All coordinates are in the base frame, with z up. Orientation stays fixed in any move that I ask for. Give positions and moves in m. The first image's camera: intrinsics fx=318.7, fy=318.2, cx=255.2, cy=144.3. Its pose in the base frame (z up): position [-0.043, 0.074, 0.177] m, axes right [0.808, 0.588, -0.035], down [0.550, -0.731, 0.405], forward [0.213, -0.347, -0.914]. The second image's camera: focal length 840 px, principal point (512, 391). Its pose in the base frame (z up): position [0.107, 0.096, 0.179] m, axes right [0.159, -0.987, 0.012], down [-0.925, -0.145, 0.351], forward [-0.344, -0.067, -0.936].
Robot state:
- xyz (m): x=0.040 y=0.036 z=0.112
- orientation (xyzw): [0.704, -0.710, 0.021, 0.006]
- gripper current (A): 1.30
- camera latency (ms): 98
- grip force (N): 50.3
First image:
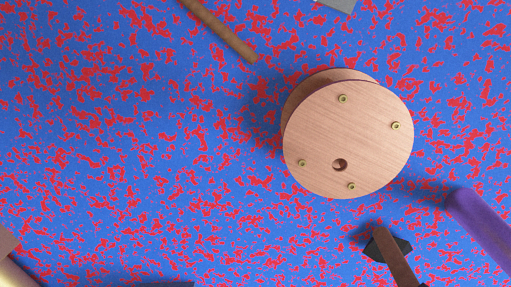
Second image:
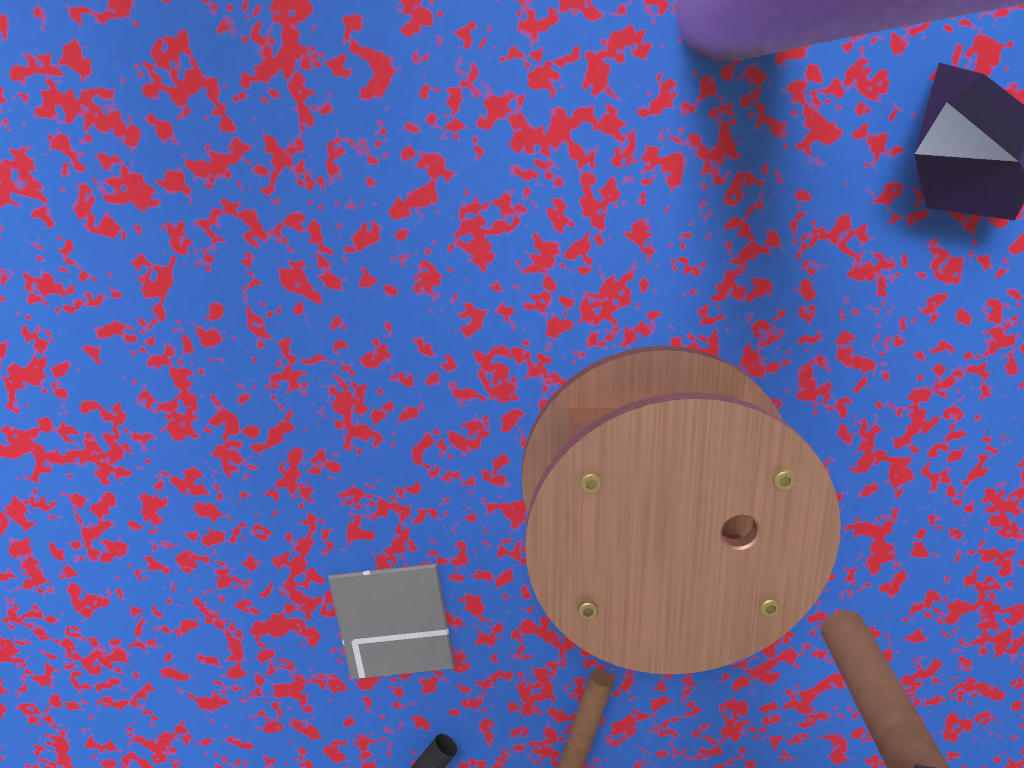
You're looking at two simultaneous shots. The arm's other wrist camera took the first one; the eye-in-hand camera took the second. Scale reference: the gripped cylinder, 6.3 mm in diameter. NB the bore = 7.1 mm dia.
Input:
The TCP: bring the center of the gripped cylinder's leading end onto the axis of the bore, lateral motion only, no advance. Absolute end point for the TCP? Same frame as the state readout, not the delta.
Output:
x=0.030 y=0.037 z=0.112
